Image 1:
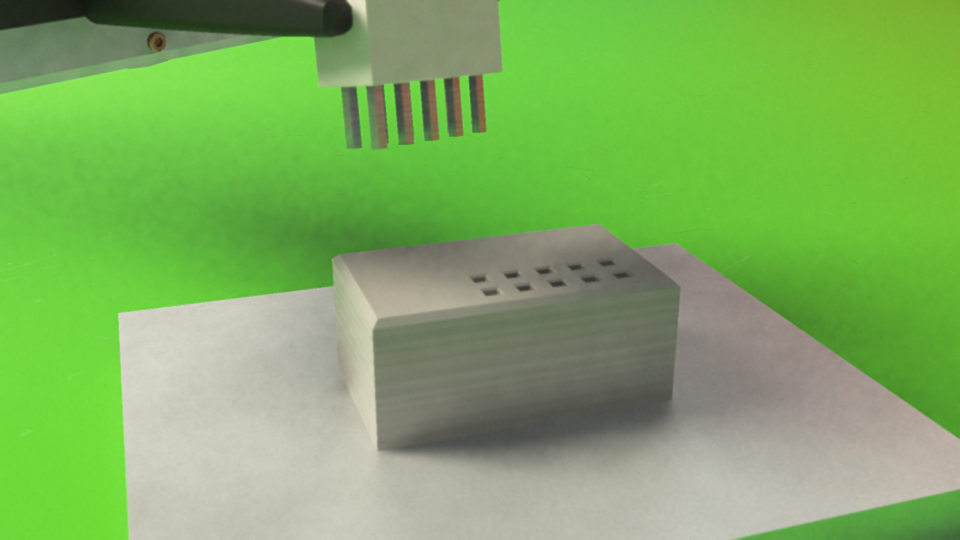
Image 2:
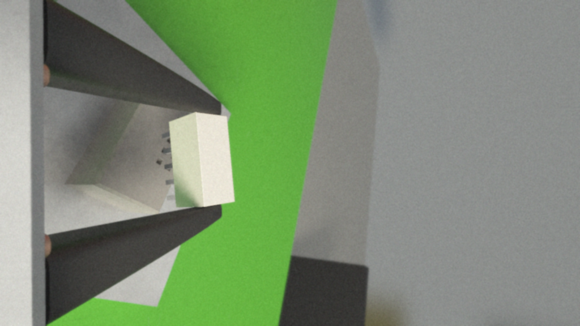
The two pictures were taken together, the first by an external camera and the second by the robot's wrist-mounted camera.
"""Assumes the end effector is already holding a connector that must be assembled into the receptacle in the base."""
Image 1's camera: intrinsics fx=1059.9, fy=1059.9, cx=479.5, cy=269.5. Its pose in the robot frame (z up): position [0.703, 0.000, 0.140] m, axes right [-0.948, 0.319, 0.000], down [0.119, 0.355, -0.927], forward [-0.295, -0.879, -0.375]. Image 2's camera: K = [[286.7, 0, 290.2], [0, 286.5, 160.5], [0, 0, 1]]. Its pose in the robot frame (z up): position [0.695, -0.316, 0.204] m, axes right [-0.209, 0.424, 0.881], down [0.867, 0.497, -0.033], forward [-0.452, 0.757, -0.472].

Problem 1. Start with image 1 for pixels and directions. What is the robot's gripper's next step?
Tilt the connector's rear end 4 degrees to the right and 10 degrees toward the viewer, pivoting on its leading end. Turn it 30 degrees clockwise, as seen from its rear end. Shift the connector 30.3 mm to the right and 5.8 mm toward the viewer. Then guide it straight in.
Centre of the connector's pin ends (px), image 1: (419, 140)
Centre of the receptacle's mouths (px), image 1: (551, 276)
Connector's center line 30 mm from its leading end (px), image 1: (408, 3)
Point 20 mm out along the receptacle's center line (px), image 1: (554, 193)
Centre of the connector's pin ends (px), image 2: (173, 166)
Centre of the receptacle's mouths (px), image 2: (174, 143)
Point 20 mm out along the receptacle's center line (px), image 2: (196, 141)
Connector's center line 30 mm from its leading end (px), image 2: (208, 160)
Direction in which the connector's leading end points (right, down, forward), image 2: [-0.78, 0.12, 0.61]
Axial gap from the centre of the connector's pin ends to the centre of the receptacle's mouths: 30.7 mm
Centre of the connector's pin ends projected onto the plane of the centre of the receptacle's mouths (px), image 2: (137, 168)
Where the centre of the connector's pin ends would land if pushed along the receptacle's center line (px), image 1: (422, 266)
